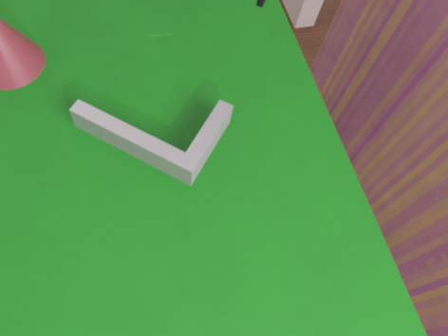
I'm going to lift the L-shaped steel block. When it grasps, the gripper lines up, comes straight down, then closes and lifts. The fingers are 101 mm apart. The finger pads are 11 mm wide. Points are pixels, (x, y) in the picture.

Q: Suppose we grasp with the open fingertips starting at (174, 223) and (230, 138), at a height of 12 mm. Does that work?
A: No
